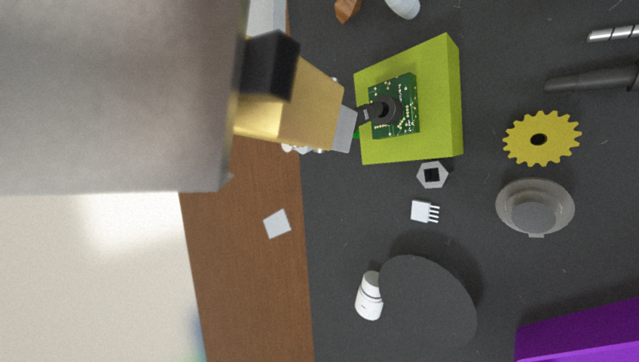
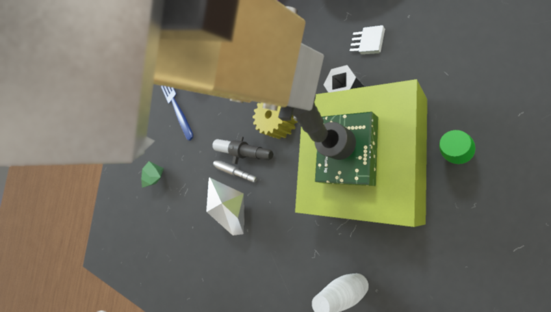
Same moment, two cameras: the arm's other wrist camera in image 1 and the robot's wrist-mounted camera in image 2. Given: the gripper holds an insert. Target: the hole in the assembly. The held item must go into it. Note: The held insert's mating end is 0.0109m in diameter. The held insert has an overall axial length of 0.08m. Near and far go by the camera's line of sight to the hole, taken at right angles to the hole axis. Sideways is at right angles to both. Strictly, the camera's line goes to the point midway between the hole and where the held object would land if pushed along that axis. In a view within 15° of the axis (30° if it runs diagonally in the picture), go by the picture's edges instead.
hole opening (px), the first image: (381, 110)
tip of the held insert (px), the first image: (378, 107)
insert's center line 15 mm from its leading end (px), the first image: (366, 112)
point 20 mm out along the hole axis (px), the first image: (369, 107)
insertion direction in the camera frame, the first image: [0.68, -0.16, 0.71]
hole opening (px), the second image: (329, 138)
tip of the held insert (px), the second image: (320, 136)
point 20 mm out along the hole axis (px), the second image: (314, 131)
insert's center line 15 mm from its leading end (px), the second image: (312, 123)
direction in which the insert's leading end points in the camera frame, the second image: [0.42, 0.44, 0.79]
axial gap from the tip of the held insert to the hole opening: 9.6 mm
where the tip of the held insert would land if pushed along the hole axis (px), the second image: (326, 139)
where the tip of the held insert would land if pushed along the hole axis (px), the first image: (384, 109)
